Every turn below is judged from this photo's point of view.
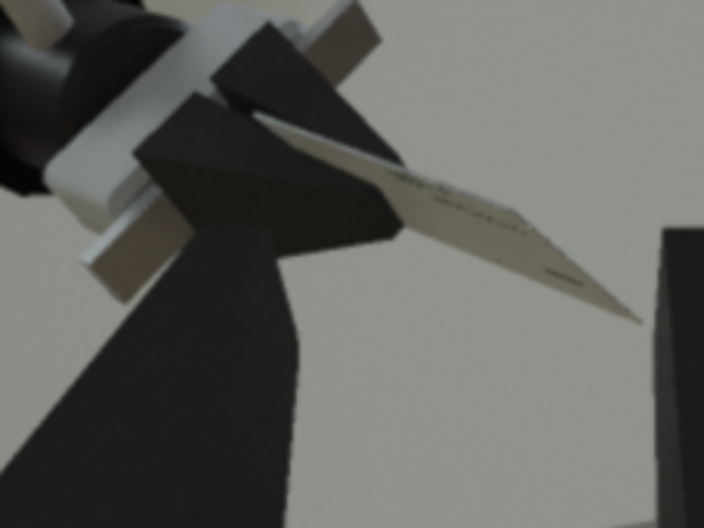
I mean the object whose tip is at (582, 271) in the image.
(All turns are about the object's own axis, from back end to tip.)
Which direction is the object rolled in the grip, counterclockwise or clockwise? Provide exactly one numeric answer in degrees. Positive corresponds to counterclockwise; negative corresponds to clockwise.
+15
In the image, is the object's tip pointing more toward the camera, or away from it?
toward
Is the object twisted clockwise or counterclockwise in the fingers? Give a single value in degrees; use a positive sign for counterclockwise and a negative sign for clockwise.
+15
